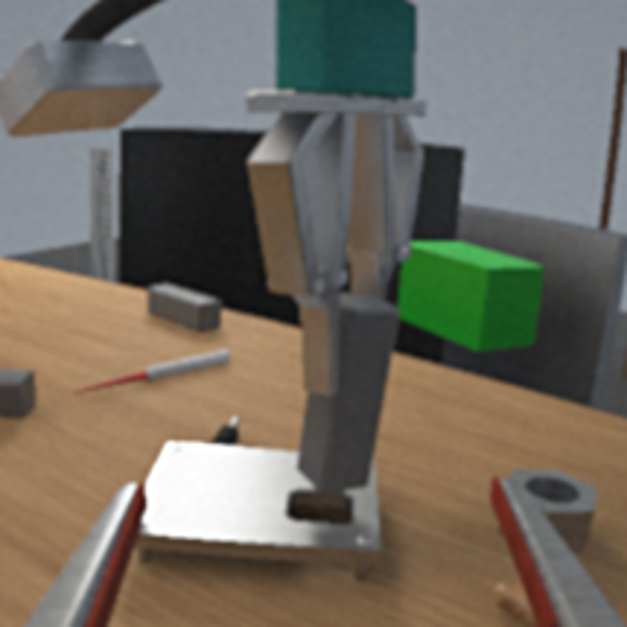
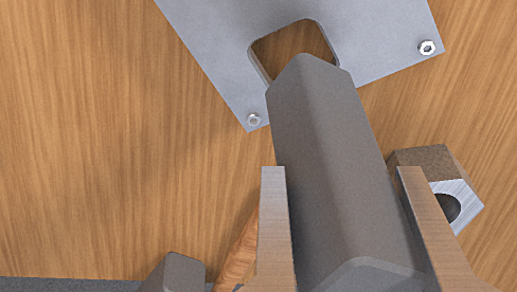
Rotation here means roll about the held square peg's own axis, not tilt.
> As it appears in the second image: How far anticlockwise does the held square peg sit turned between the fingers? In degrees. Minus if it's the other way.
-31

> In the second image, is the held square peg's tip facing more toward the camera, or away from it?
Away

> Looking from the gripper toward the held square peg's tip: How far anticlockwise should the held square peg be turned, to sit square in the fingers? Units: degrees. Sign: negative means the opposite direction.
31

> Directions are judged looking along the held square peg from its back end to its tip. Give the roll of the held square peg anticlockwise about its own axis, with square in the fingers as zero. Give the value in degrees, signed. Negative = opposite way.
-31

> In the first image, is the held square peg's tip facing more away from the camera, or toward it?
Away

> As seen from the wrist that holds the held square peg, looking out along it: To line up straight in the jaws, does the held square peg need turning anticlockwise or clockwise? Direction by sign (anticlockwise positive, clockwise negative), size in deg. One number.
31
